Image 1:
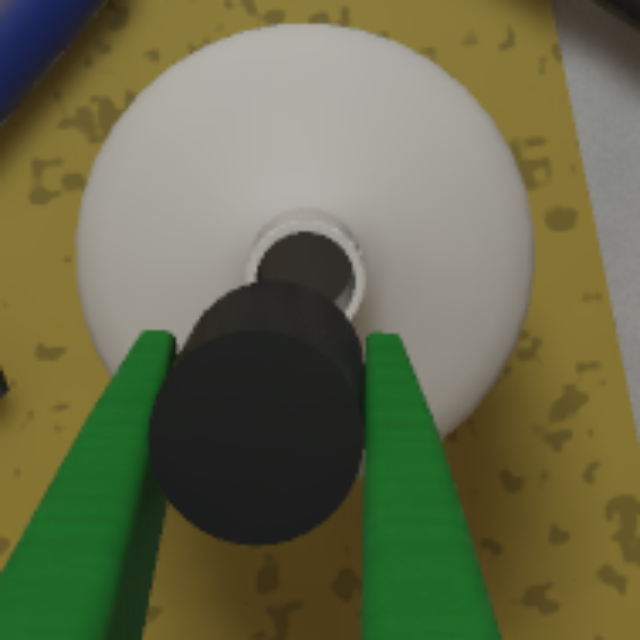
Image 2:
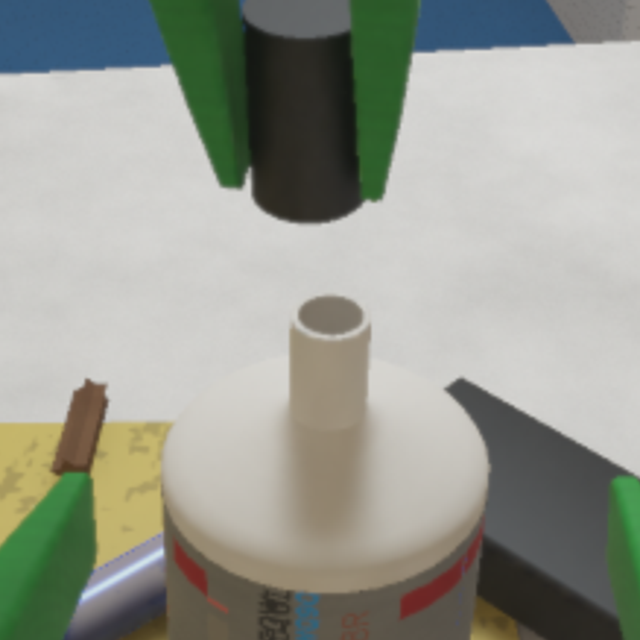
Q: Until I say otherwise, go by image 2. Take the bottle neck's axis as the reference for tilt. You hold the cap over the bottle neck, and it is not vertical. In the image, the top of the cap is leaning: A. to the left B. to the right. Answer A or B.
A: A
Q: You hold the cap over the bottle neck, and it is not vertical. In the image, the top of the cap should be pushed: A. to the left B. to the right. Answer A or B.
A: B
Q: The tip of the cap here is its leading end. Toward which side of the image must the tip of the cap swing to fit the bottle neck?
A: Left
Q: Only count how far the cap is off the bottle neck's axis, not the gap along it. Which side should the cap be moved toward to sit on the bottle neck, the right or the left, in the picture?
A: right
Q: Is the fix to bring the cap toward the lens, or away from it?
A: Away from the lens, 5 mm.
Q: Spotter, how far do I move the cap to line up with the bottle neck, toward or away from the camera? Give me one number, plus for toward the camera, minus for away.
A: -5 mm
